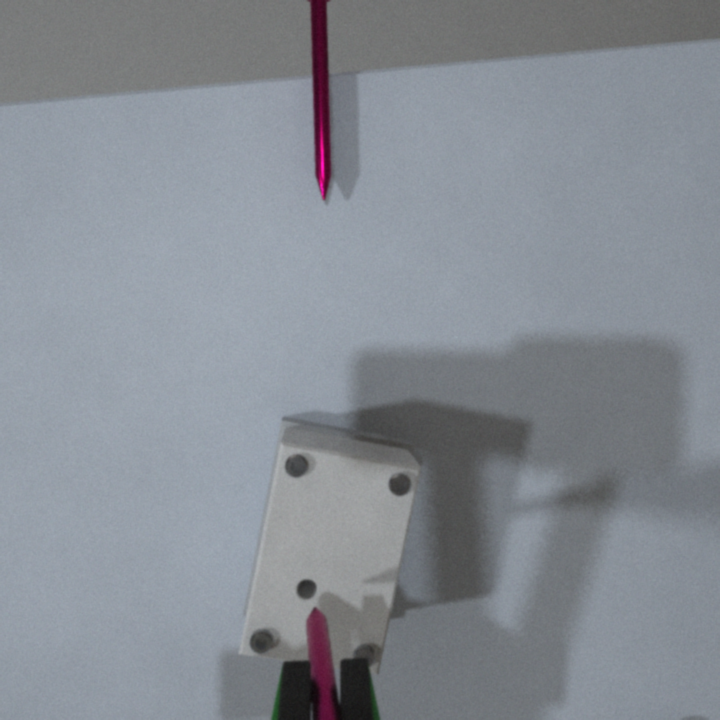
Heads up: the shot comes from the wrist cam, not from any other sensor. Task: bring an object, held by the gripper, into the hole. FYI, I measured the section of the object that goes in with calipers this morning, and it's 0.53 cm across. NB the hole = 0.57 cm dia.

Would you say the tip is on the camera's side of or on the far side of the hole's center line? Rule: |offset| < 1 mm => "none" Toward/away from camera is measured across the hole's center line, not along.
none

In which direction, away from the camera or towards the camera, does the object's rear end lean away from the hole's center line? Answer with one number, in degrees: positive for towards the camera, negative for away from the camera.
3

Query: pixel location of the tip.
(315,608)

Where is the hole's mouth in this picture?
(307,589)

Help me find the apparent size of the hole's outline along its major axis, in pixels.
20 px

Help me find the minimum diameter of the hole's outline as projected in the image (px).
19 px

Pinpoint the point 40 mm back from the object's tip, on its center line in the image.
(325,703)

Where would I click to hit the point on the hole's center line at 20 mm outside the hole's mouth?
(305,627)

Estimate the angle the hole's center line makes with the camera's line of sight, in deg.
25 degrees

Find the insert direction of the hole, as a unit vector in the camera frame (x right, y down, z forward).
[-0.08, -0.05, 1.00]

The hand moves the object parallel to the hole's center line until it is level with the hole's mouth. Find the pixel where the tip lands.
(315,590)
